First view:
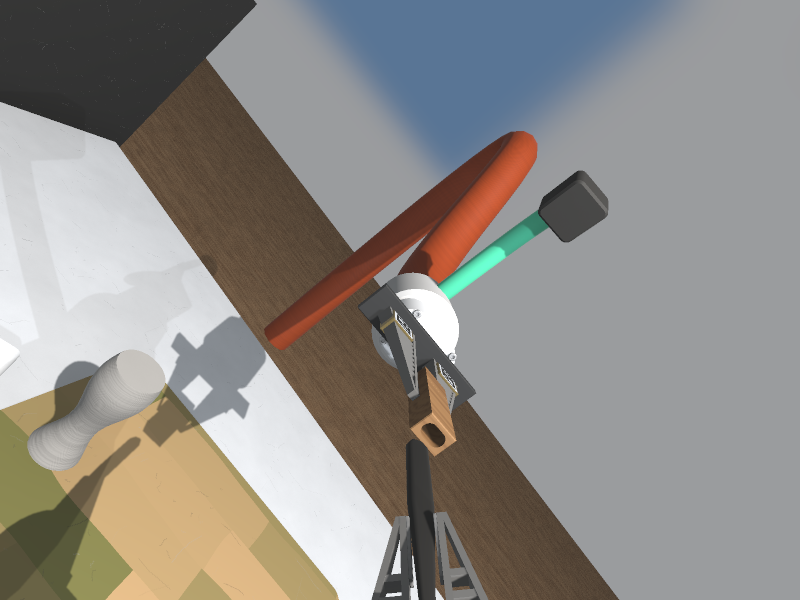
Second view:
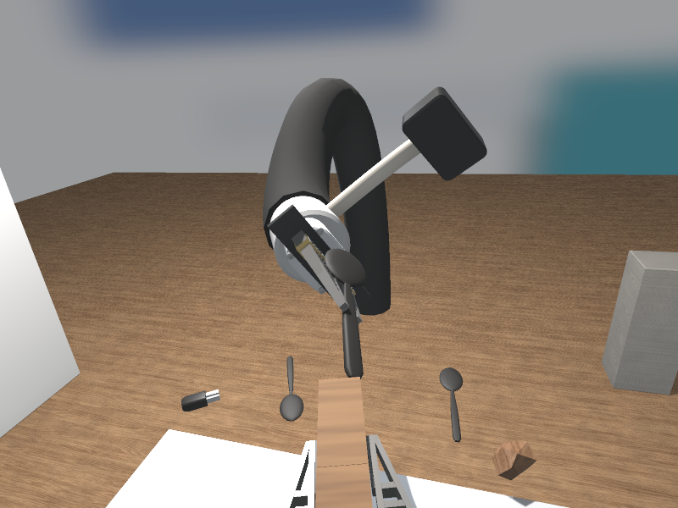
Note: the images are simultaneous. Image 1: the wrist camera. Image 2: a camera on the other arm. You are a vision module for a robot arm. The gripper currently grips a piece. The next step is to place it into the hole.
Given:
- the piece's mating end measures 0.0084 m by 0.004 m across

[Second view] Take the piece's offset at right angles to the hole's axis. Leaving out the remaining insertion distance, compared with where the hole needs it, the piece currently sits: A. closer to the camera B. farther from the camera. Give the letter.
B
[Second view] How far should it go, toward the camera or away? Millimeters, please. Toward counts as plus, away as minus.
+4.0 mm
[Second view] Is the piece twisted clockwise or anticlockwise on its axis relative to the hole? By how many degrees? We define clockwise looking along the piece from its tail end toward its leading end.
32° anticlockwise
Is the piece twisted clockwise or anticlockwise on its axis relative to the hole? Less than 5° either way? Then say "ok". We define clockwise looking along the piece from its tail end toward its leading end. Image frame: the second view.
Anticlockwise
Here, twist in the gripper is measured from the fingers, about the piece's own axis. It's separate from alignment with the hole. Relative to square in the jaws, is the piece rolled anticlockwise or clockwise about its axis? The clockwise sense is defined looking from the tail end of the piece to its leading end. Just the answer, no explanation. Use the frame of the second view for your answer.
Clockwise
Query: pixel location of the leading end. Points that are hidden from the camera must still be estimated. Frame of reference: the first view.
(416, 442)
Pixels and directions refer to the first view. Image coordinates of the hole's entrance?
(433, 435)
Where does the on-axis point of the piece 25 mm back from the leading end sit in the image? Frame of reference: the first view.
(419, 482)
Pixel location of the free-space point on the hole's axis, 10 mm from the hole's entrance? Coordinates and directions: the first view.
(434, 448)
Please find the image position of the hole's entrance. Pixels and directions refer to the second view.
(340, 388)
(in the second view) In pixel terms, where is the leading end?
(354, 378)
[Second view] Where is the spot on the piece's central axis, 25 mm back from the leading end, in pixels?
(351, 339)
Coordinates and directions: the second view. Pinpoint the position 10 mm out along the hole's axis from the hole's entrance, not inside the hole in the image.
(339, 369)
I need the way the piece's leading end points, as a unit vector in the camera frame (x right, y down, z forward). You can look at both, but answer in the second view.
[0.02, 0.46, -0.89]
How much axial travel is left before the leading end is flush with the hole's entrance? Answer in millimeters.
8.8 mm
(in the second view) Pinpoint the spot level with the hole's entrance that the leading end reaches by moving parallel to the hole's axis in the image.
(355, 395)
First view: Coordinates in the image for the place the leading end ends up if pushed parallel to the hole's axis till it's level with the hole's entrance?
(415, 431)
